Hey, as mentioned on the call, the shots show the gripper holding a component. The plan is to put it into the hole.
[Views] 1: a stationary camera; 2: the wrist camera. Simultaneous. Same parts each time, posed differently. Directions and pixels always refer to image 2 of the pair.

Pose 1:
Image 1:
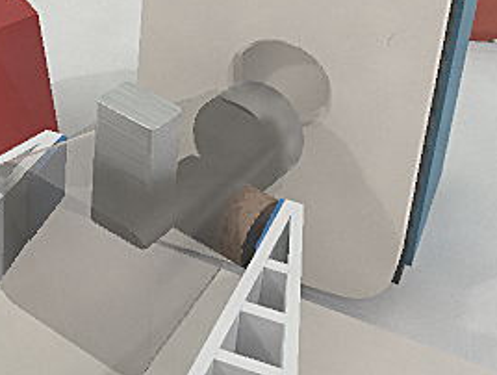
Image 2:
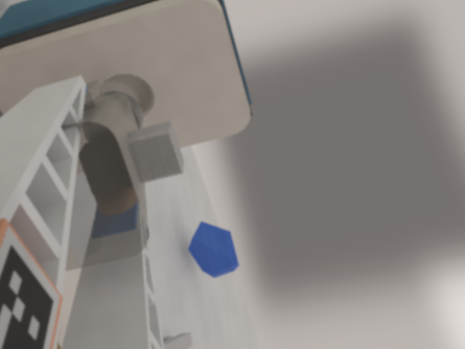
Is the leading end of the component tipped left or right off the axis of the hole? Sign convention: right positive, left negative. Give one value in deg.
7
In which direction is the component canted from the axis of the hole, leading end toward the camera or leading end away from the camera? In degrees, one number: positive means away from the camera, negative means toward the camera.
16
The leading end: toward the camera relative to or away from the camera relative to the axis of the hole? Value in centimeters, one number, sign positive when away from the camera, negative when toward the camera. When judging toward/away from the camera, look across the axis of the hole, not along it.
0.15
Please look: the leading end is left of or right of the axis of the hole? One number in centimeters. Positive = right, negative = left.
-0.24
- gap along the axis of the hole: 0.98 cm

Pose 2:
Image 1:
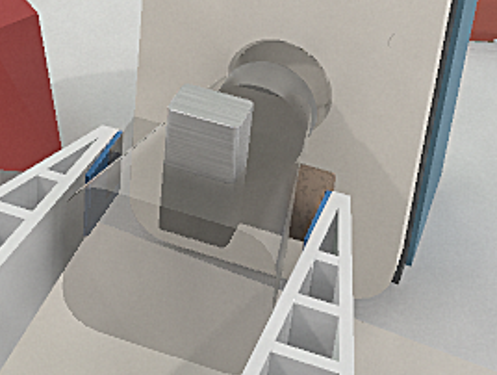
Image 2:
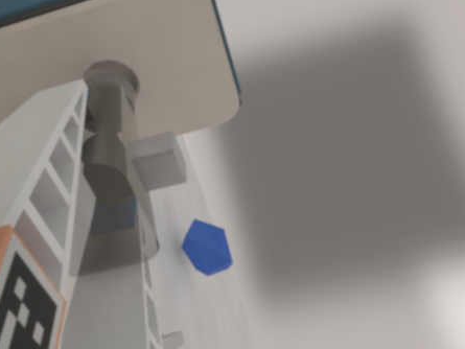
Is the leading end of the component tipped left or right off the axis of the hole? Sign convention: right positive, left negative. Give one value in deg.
0
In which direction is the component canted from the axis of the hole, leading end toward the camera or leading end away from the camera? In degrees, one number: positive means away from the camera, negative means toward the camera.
0
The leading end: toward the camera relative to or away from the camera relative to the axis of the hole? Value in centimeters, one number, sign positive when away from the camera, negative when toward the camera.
0.00
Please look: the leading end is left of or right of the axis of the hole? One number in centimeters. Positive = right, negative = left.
0.00
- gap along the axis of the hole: 0.57 cm

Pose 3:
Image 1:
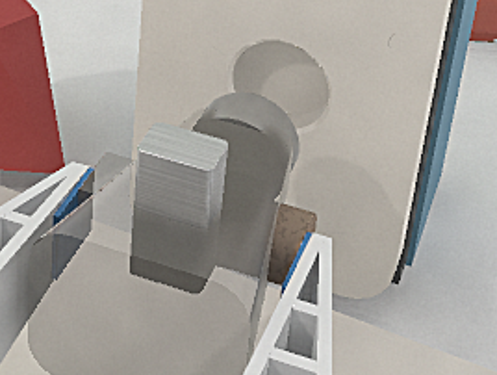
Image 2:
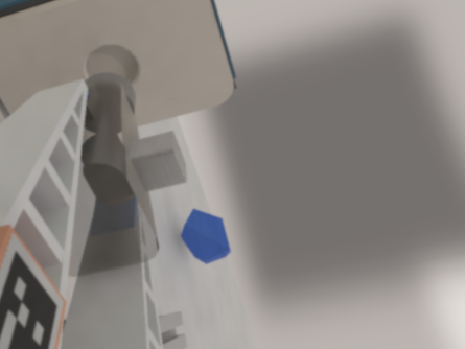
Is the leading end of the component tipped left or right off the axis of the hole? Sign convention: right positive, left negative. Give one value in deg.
0
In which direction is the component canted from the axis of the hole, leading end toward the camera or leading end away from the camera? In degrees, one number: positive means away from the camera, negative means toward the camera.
0
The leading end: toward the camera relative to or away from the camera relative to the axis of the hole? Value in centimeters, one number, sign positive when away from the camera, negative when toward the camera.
-0.01
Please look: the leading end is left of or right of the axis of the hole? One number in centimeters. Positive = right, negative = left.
0.02
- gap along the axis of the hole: 1.81 cm

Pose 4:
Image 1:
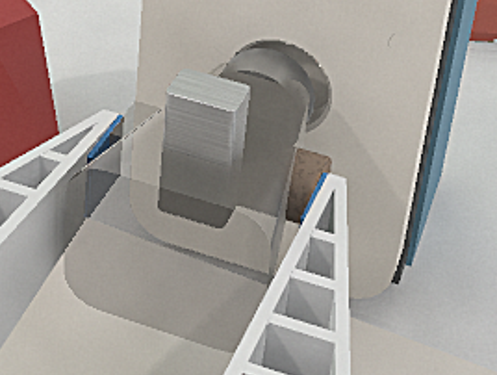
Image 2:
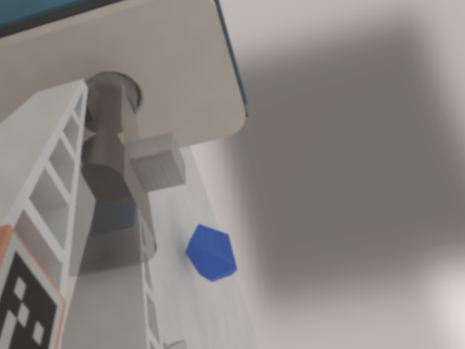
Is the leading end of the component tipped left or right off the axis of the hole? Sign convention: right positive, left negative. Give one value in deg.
1
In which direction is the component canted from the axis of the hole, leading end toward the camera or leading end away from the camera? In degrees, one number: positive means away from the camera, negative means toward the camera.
0
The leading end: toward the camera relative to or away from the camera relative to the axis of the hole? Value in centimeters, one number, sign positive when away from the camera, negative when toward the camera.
-0.14
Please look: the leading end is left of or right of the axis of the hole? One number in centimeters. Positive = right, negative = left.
-0.12
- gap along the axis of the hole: 0.07 cm

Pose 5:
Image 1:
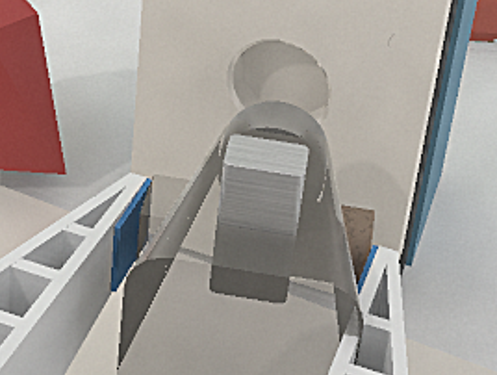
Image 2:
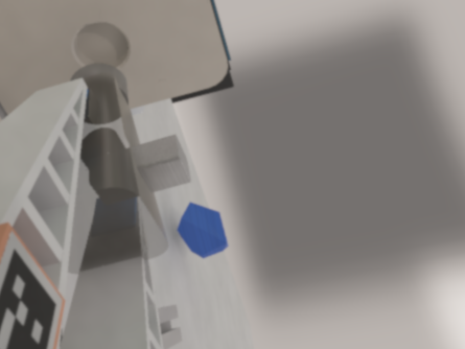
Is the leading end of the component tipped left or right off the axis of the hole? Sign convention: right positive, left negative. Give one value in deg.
-8
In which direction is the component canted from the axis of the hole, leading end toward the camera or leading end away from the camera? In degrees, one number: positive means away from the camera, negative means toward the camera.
-8
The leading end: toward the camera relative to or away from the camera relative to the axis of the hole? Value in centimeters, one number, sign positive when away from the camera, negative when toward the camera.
0.46
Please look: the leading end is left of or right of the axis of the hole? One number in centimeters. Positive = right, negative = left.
0.20
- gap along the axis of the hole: 1.72 cm

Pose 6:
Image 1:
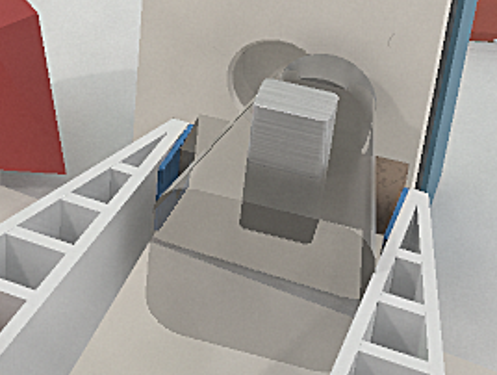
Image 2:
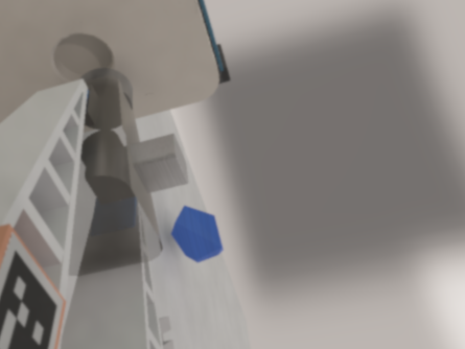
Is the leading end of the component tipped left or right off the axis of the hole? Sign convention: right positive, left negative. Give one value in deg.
-2
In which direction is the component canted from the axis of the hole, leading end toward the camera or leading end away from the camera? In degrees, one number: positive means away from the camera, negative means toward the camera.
-3
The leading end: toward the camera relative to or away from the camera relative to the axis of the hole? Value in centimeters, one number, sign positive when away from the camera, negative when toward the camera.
0.69
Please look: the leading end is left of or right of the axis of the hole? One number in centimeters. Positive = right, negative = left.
0.96
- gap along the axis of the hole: 0.45 cm
